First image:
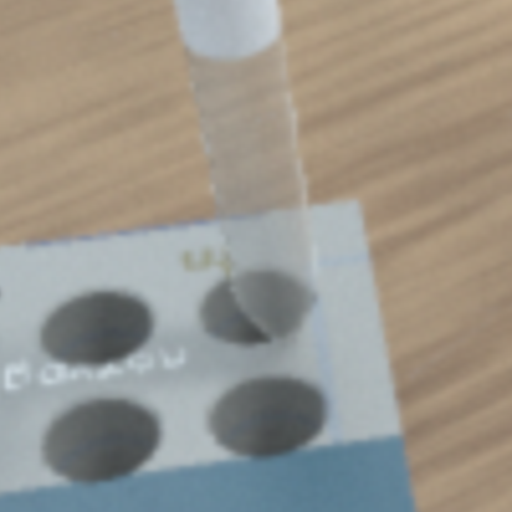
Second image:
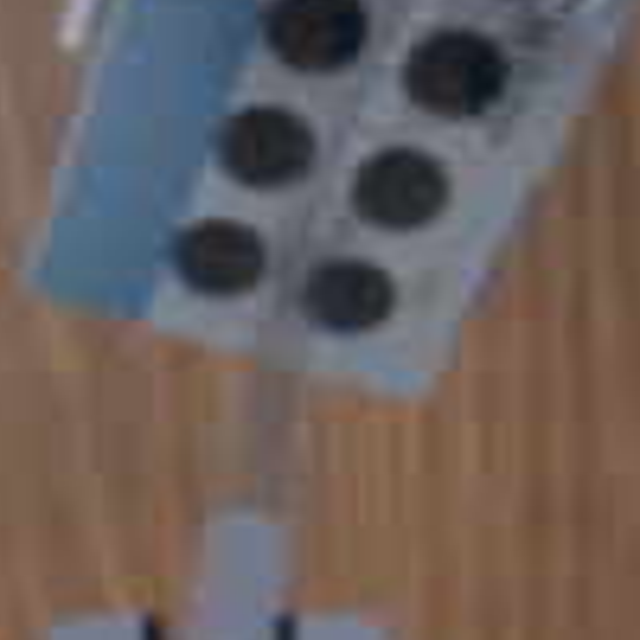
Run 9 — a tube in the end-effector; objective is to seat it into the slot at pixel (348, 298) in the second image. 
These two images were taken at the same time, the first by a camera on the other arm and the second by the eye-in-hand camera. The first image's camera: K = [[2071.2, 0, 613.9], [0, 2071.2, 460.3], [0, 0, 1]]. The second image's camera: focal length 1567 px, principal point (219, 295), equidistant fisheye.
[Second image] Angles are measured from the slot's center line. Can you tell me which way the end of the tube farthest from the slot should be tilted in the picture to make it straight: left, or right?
Right
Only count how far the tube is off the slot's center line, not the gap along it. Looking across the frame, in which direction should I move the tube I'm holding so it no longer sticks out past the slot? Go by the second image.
To the right.
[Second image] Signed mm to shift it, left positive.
-7 mm
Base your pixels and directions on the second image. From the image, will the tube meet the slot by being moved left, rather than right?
No
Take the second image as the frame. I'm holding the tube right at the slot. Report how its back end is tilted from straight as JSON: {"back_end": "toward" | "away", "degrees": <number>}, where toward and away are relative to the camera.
{"back_end": "toward", "degrees": 2}
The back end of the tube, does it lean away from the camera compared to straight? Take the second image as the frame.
No
